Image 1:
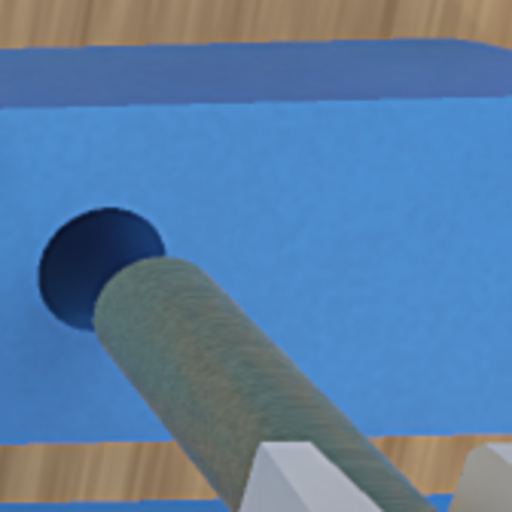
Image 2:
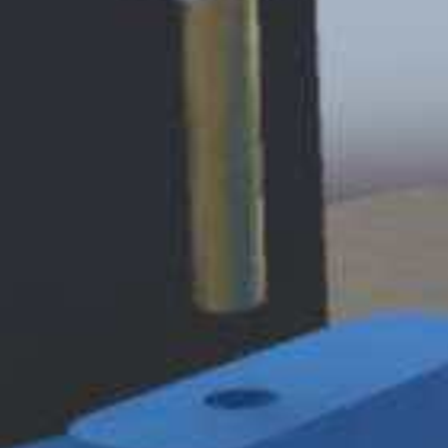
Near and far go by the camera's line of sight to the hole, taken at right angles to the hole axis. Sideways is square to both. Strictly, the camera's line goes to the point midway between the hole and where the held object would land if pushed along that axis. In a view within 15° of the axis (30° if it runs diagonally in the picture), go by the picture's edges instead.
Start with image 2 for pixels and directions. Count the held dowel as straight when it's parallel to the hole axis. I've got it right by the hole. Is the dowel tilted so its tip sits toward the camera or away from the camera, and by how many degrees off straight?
Tip away from the camera, 8.1°
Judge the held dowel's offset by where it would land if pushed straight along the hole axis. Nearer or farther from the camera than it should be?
nearer
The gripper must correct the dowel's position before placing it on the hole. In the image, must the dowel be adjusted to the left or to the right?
To the right
